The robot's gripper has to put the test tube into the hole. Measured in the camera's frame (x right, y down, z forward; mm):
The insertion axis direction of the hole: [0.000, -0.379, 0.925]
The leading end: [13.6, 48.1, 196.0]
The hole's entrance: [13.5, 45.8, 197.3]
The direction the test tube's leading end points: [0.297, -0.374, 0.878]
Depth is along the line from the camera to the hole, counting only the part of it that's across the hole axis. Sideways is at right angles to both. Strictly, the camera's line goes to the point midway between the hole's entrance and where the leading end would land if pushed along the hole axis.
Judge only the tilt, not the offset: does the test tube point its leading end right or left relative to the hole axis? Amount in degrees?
right, 17°
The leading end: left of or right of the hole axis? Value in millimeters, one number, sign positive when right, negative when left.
-0.2
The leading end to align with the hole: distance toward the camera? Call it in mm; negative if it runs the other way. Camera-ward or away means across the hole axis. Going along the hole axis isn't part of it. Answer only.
1.7
